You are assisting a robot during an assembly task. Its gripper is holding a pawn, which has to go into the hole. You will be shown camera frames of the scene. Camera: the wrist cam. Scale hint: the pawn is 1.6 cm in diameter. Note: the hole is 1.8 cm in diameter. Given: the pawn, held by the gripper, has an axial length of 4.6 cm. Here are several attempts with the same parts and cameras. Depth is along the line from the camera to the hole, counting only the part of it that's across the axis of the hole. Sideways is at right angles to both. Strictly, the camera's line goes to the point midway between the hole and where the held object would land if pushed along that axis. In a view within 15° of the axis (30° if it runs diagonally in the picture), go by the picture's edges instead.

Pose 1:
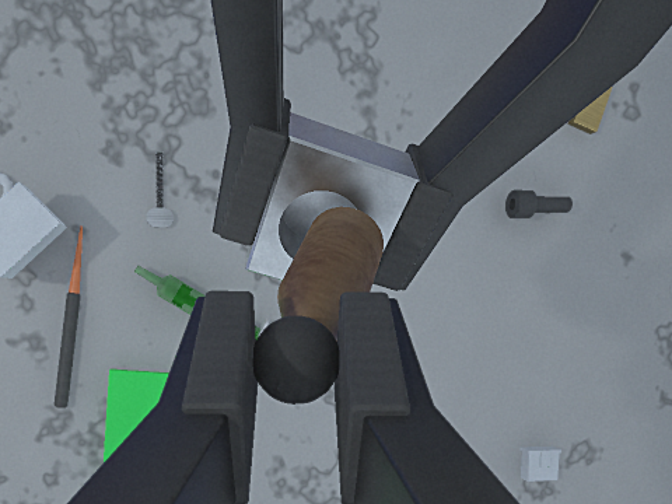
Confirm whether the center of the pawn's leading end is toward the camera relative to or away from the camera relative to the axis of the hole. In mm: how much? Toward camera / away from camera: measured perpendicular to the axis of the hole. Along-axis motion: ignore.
Away, 1 mm
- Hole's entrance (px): [320, 231]
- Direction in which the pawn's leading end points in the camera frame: [0.27, -0.63, 0.72]

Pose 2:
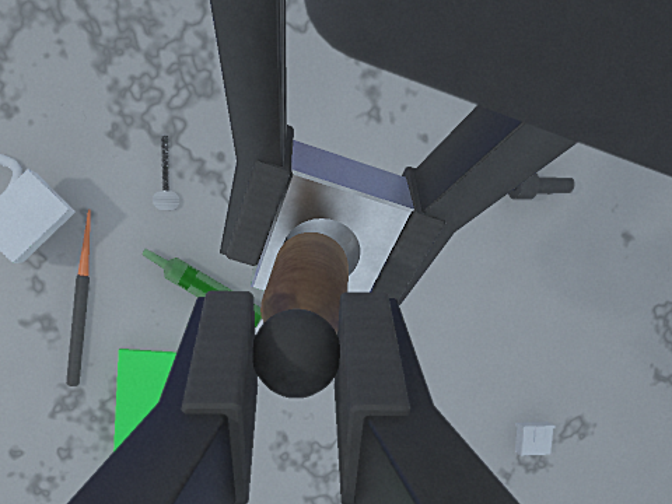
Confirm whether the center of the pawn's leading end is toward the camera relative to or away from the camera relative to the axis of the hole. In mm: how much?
Toward, 2 mm
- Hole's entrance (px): [320, 253]
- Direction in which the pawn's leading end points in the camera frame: [0.09, -0.49, 0.87]

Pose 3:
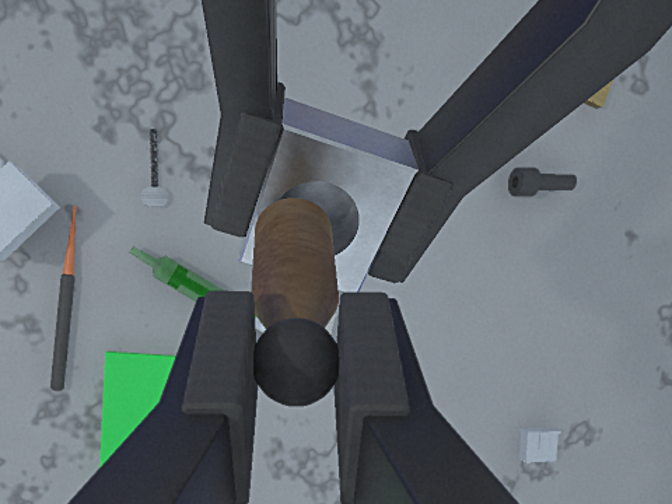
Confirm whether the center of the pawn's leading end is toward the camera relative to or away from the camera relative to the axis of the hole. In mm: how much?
Away, 2 mm
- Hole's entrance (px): [315, 222]
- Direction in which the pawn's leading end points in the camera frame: [-0.01, -0.69, 0.72]

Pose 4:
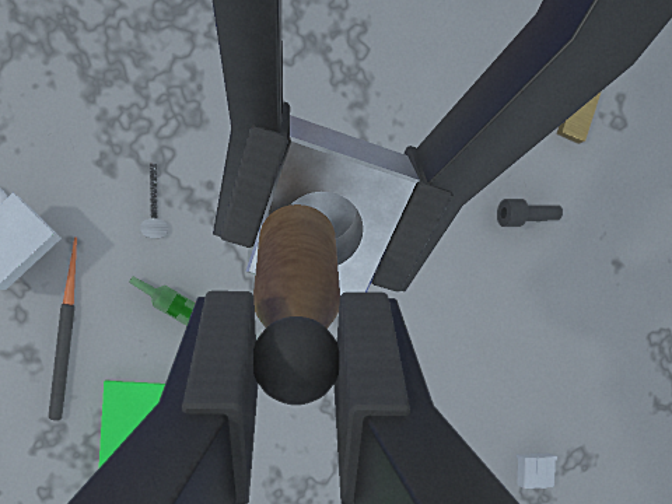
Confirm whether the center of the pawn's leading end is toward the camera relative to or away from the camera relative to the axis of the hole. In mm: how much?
Toward, 1 mm
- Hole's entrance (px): [321, 232]
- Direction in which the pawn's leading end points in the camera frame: [0.01, -0.66, 0.76]

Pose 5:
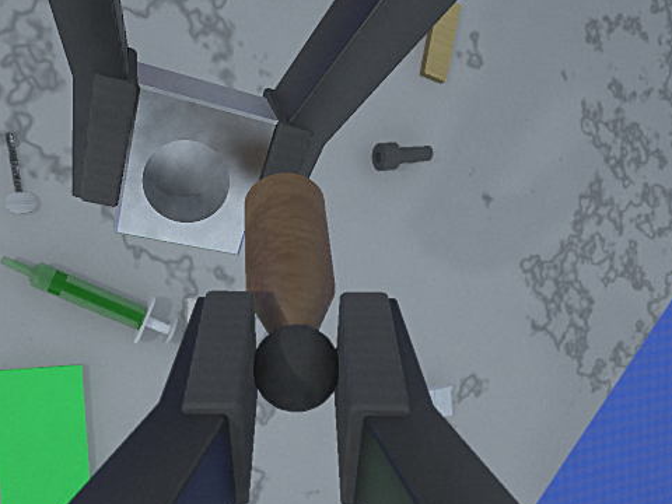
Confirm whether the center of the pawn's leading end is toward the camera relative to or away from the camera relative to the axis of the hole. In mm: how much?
Away, 5 mm
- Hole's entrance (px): [186, 183]
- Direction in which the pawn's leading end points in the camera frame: [-0.05, -0.83, 0.56]

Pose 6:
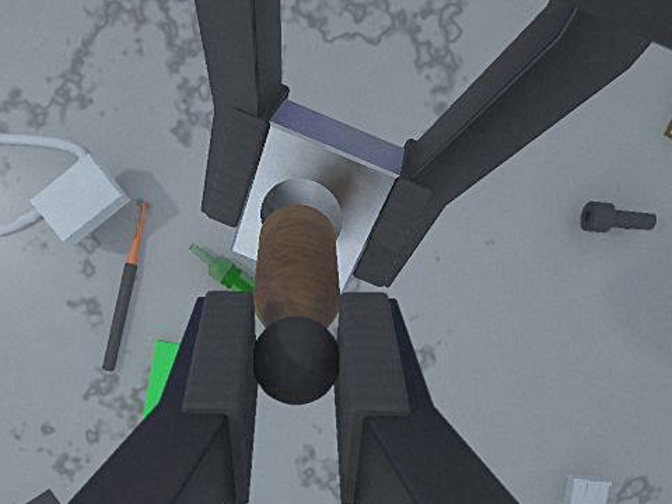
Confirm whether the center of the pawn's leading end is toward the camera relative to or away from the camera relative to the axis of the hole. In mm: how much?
Away, 1 mm
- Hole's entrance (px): [301, 218]
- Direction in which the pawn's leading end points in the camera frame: [0.01, -0.66, 0.76]

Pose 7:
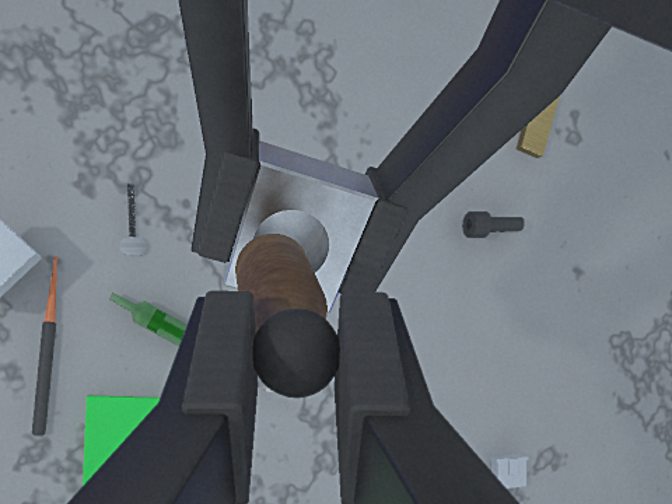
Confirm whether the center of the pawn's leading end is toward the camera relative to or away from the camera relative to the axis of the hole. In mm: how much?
Toward, 1 mm
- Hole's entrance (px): [290, 246]
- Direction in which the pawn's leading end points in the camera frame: [-0.12, -0.48, 0.87]

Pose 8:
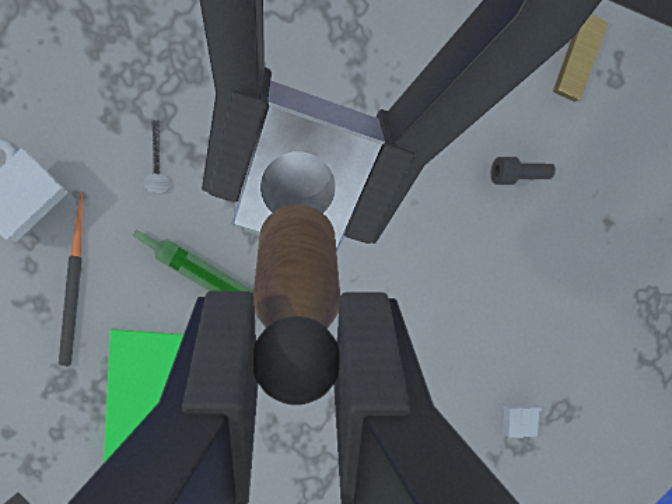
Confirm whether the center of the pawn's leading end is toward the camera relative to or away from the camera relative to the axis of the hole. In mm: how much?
0 mm
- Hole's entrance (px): [297, 188]
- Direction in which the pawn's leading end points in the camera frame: [0.01, -0.66, 0.76]
